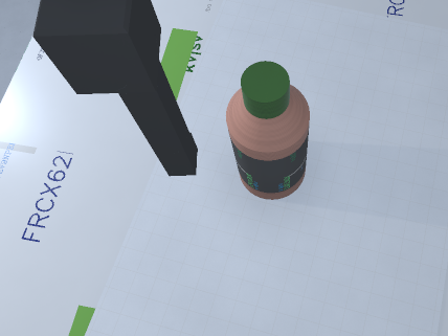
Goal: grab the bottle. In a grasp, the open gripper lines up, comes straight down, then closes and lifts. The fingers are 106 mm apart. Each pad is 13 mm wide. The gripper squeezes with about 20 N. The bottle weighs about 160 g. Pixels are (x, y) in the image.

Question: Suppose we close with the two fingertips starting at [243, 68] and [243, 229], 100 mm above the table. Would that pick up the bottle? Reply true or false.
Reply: false
